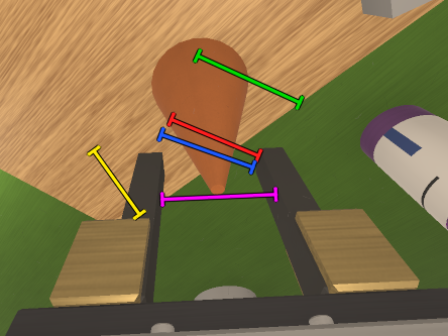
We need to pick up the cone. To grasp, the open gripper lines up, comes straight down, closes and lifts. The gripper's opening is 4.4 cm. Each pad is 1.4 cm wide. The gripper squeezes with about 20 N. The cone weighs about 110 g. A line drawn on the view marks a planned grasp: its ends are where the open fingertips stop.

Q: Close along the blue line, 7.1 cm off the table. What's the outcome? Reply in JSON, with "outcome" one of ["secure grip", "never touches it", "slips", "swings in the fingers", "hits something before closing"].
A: {"outcome": "secure grip"}
